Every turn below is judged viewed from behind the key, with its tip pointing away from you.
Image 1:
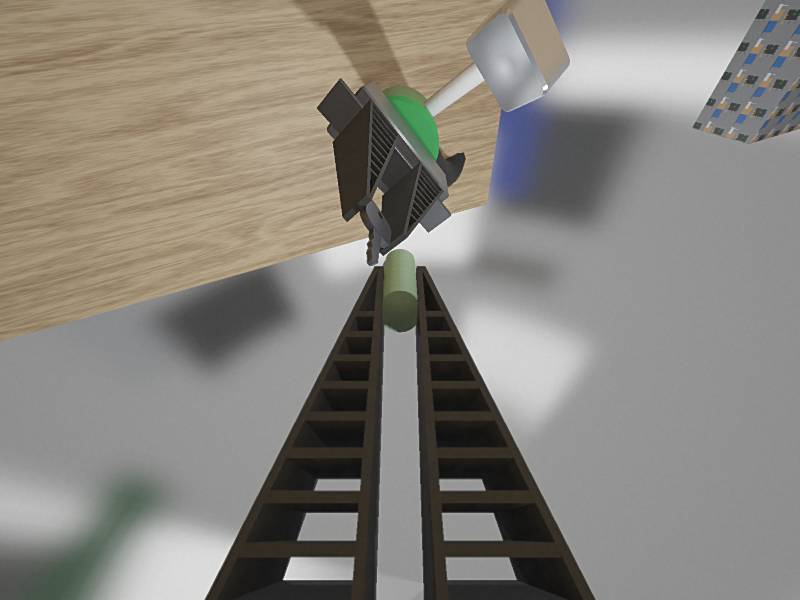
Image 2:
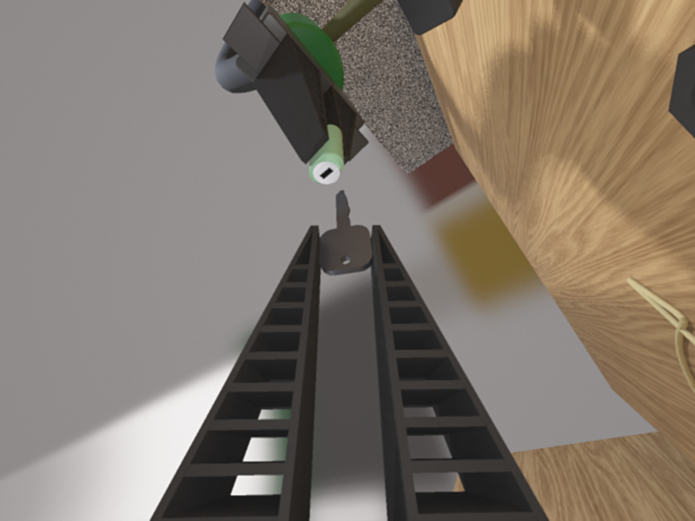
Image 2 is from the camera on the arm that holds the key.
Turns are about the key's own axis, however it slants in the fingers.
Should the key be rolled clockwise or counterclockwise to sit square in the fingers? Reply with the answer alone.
clockwise

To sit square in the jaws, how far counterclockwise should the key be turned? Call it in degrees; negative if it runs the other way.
-11.3
